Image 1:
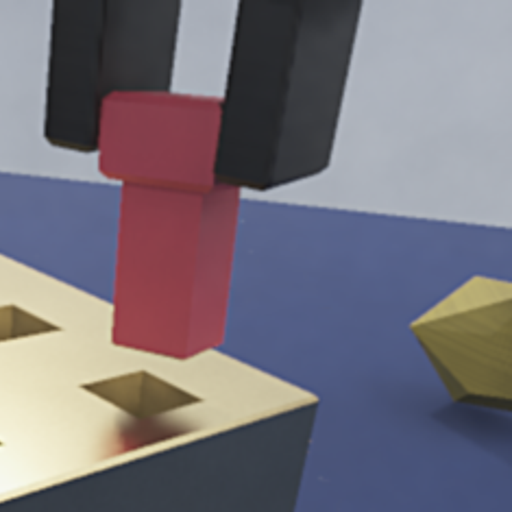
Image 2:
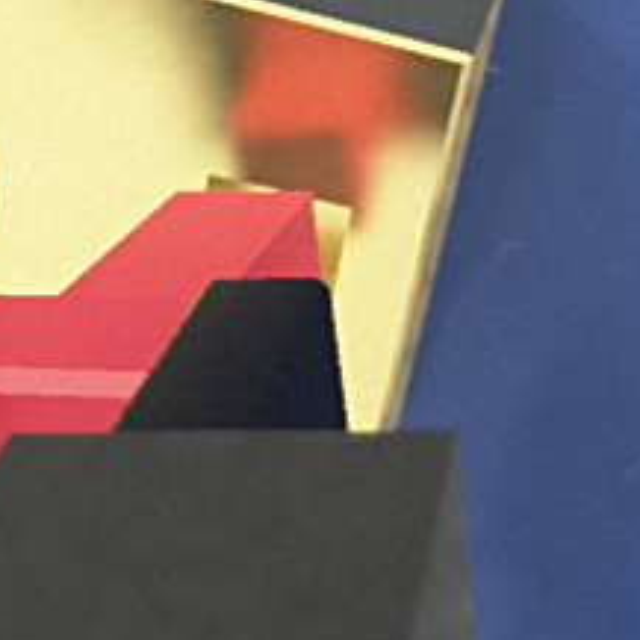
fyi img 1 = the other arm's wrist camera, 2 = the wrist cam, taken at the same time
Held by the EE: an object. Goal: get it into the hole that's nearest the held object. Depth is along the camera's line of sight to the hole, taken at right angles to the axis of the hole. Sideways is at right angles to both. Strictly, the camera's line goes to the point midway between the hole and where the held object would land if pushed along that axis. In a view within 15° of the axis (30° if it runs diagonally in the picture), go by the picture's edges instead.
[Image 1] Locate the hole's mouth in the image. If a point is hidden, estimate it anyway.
(141, 393)
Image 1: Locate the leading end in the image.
(167, 345)
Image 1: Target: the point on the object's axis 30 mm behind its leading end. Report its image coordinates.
(189, 114)
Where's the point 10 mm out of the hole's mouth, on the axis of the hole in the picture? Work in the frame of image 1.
(150, 325)
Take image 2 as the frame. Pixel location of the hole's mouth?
(268, 253)
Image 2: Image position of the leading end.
(254, 253)
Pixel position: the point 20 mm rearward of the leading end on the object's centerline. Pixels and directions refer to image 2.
(141, 384)
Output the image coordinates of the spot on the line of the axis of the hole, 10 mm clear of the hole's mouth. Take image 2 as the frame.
(233, 313)
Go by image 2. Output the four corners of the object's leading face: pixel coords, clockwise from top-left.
(184, 192), (309, 194), (323, 312), (201, 308)
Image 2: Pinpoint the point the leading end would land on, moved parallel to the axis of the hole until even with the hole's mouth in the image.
(276, 217)
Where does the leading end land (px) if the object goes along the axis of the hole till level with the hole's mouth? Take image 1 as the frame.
(161, 388)
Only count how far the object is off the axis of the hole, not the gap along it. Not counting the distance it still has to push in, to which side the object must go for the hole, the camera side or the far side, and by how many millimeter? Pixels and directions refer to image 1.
To the camera side, 2.7 mm.
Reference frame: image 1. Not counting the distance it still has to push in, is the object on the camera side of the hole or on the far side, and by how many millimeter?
On the far side, 2.7 mm.
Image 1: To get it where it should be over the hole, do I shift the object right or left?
left
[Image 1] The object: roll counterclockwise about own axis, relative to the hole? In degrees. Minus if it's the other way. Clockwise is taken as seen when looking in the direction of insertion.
16.8
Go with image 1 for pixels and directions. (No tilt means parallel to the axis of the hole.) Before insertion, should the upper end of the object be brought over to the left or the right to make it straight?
right
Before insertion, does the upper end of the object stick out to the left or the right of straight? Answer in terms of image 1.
left
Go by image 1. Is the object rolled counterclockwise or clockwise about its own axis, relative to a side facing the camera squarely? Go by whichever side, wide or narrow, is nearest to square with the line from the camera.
Clockwise
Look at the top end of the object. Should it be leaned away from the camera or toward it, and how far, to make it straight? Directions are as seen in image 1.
Toward the camera, 4.6 degrees
